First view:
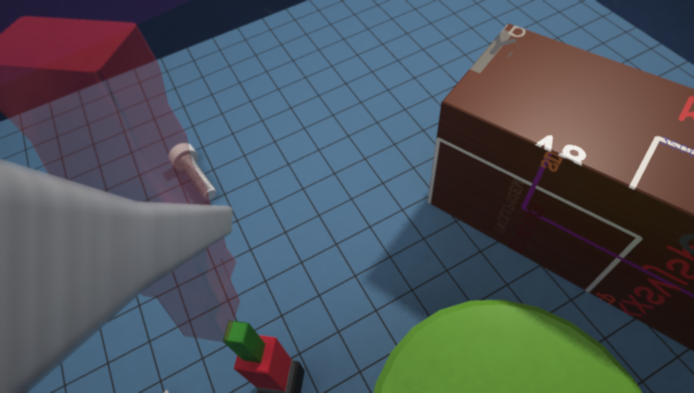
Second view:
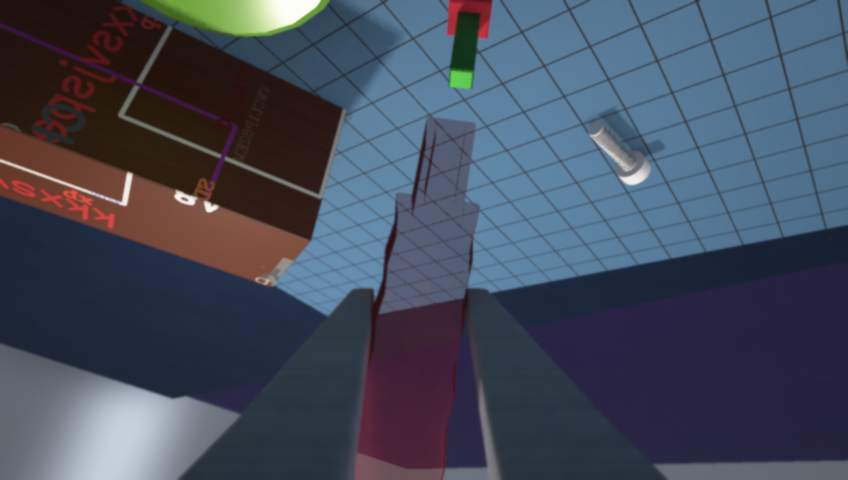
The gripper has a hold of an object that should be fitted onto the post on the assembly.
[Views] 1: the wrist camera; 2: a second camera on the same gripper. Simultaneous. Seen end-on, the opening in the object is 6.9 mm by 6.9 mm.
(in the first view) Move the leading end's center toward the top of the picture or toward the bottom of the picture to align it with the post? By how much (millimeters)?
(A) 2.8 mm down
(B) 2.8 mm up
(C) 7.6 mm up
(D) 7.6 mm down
B

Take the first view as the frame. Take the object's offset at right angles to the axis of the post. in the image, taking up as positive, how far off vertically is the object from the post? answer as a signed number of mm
-2.8 mm

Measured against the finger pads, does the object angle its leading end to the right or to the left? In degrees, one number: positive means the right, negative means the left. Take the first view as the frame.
-10

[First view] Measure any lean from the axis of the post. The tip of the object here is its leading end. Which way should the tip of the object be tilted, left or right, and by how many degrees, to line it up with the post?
Right, 3 degrees

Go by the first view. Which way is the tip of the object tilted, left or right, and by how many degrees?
Left, 3 degrees

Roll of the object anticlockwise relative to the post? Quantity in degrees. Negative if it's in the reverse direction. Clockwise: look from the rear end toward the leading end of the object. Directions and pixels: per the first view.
0

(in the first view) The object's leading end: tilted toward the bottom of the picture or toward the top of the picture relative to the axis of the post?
Down

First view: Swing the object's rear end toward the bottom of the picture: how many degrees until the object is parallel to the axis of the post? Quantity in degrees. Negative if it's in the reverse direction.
7

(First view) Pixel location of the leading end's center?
x=212, y=317

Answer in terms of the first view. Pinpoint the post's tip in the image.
x=235, y=331

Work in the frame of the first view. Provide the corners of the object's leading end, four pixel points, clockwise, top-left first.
x=199, y=294, x=240, y=300, x=226, y=343, x=182, y=336

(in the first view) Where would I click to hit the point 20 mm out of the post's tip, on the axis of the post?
x=214, y=309

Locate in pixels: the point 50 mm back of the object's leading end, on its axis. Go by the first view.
x=141, y=192

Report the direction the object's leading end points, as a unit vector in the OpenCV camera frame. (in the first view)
[0.03, 0.65, 0.76]

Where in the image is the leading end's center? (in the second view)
x=450, y=133

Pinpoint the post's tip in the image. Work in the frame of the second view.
x=461, y=79

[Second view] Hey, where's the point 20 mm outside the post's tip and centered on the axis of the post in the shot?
x=453, y=137

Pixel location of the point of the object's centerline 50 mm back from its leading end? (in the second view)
x=415, y=338

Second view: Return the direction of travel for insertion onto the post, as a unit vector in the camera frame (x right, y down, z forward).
[0.13, -0.84, 0.53]

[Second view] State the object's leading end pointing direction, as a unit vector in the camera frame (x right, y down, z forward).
[0.17, -0.89, 0.42]

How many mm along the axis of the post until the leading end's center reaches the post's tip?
21.4 mm

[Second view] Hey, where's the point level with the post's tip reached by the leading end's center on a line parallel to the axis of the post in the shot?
x=458, y=71

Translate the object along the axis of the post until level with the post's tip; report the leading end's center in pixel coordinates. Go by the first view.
x=235, y=341
